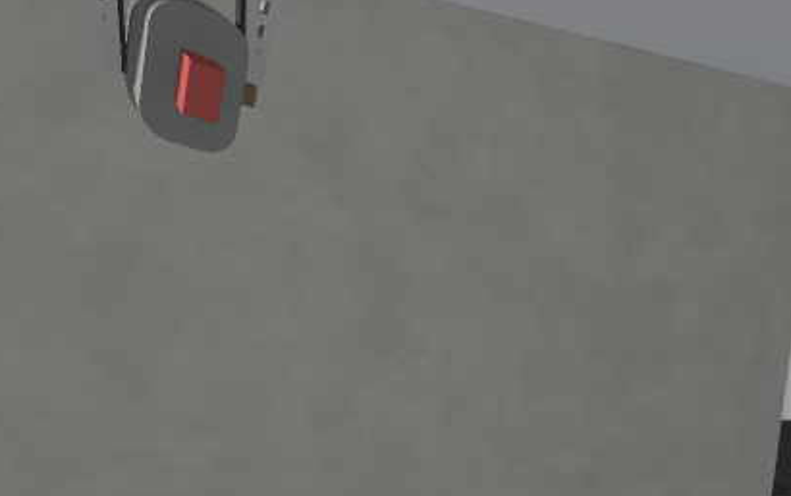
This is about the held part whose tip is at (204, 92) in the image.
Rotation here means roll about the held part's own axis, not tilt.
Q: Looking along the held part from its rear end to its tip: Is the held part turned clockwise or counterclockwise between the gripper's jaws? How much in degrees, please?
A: Counterclockwise, 9°
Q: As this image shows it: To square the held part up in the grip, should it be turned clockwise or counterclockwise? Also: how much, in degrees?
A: Counterclockwise, 9°
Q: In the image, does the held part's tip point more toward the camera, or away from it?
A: Toward
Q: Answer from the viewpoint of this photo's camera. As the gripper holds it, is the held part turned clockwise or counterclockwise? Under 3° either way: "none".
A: Clockwise
